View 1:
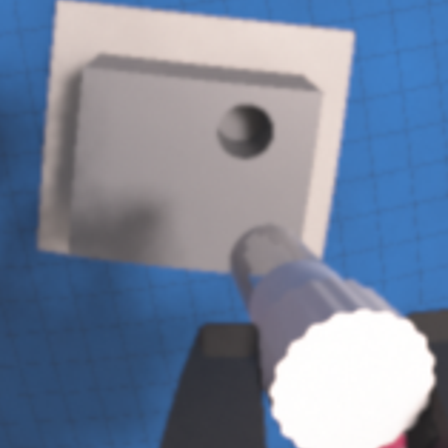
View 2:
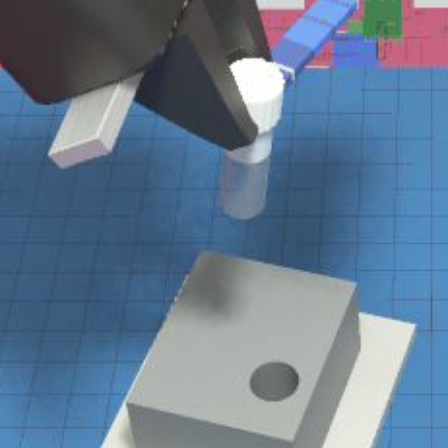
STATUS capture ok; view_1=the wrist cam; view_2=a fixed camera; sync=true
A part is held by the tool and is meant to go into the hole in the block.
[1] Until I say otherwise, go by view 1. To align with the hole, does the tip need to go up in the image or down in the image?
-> up
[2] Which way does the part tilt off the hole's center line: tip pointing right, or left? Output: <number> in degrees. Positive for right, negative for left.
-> -3
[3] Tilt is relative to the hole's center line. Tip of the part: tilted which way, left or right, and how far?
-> 3° to the left
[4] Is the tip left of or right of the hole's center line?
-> left
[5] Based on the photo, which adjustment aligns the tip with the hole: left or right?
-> right
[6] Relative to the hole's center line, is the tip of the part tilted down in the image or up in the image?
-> down
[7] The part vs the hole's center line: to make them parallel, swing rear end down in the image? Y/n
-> yes
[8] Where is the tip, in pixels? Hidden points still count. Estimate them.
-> (266, 260)
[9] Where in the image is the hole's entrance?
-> (245, 131)
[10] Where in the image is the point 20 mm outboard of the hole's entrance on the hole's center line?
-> (252, 148)
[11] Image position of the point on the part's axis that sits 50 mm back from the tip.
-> (341, 368)
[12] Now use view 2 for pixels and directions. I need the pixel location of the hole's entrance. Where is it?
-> (274, 381)
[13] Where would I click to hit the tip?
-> (242, 203)
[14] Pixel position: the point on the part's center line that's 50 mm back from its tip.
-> (252, 93)
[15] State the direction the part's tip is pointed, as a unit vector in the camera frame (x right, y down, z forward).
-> [-0.13, 0.64, 0.75]
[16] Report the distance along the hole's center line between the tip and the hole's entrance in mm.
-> 83.4 mm
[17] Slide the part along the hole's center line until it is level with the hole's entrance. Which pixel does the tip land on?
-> (263, 372)
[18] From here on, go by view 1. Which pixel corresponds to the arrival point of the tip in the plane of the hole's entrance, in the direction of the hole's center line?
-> (235, 146)
